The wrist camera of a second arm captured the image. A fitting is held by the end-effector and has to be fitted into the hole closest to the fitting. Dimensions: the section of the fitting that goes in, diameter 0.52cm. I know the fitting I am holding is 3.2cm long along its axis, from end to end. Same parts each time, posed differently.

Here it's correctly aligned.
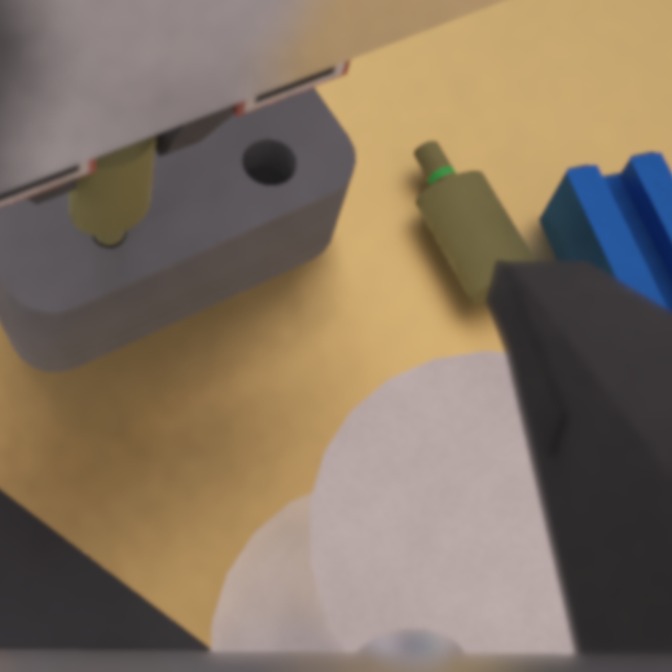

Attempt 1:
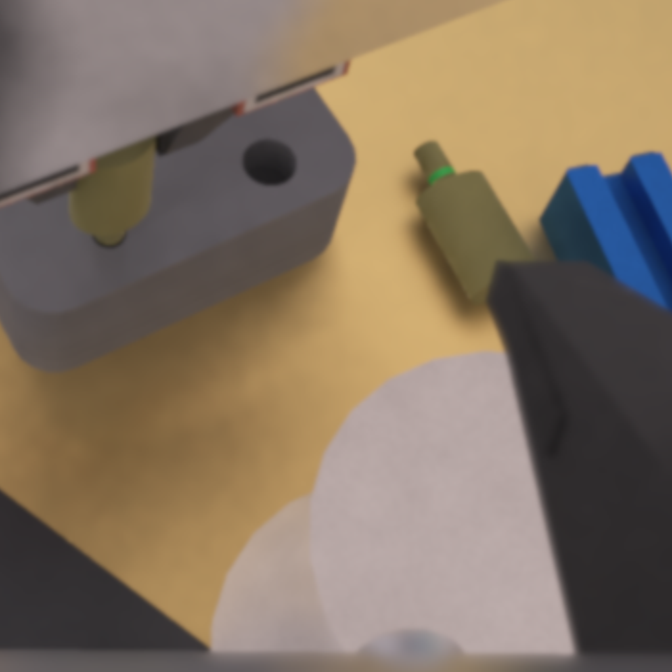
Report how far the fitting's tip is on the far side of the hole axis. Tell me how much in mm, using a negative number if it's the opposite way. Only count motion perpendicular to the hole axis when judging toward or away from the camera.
0.0
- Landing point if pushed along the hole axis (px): (109, 232)
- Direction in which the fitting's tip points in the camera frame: [0.04, 0.52, 0.85]

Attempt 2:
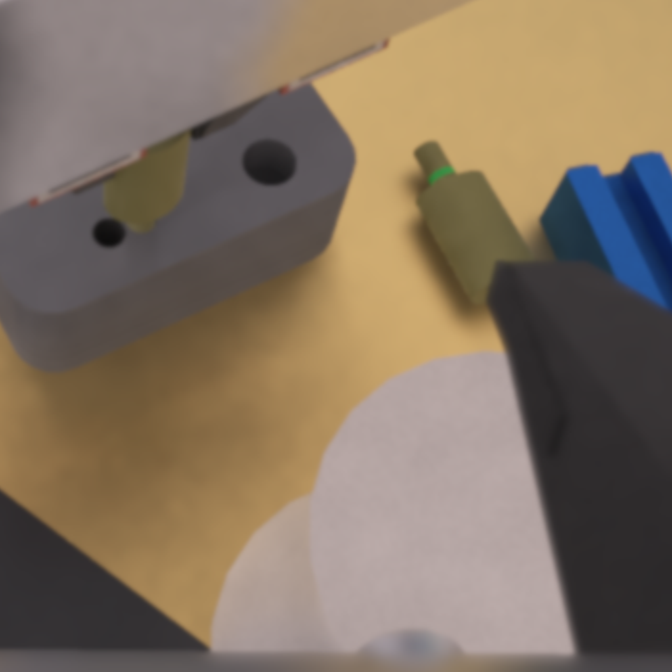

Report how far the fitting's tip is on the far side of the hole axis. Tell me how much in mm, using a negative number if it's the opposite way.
2.2
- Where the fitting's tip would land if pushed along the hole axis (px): (140, 223)
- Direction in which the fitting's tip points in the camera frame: [0.04, 0.52, 0.85]

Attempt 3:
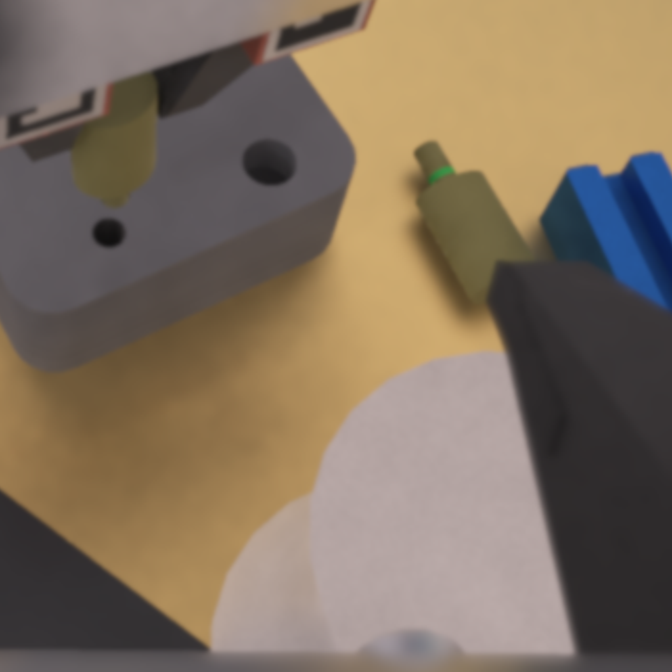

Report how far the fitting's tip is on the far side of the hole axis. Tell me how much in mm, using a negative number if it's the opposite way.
3.2
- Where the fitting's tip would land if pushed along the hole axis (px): (113, 216)
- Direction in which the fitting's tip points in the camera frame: [0.08, 0.50, 0.86]

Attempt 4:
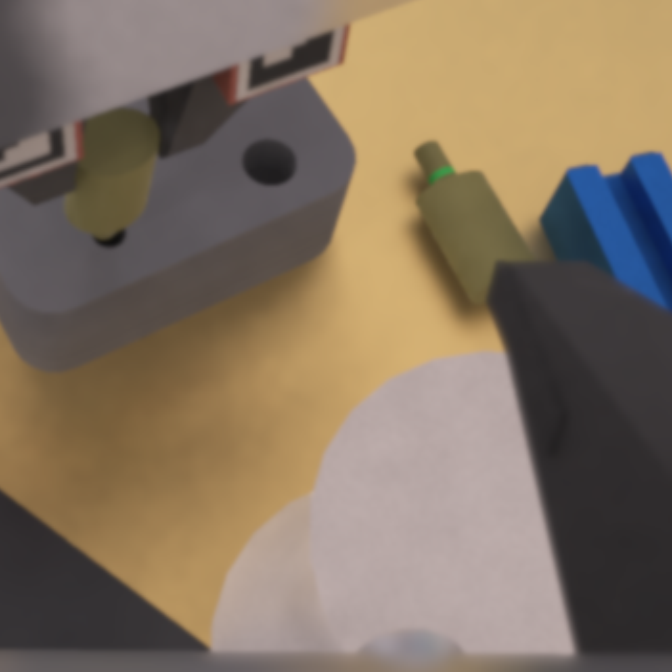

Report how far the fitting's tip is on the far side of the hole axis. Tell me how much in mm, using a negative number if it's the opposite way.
-0.3
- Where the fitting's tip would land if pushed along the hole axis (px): (101, 234)
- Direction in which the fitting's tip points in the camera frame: [-0.01, 0.45, 0.89]

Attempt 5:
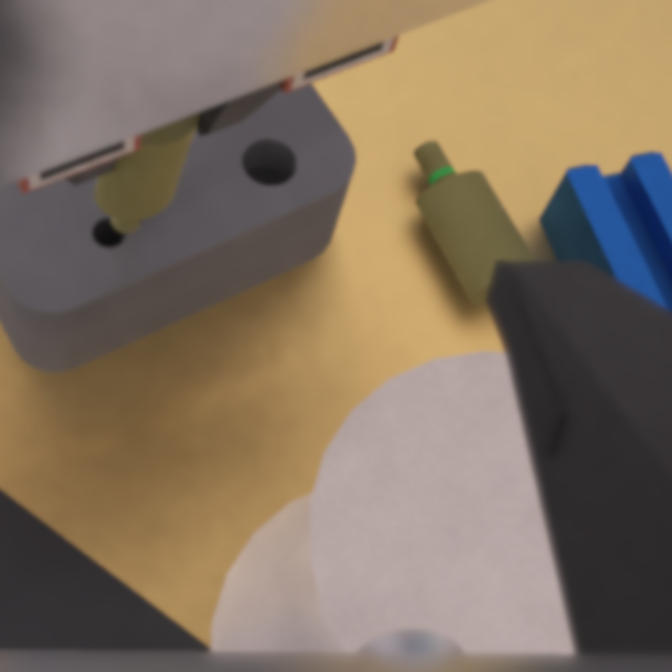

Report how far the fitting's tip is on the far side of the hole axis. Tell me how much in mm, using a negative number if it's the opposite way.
1.5
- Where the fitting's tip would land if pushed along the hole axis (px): (125, 226)
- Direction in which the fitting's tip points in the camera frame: [-0.08, 0.56, 0.83]

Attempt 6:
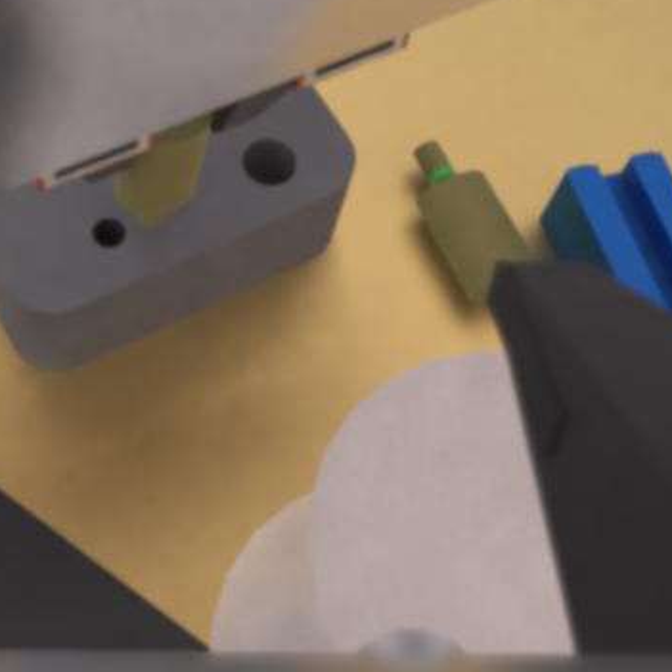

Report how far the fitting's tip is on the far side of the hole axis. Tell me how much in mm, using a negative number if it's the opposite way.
3.4
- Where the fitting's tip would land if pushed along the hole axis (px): (150, 217)
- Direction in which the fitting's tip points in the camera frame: [-0.01, 0.53, 0.85]
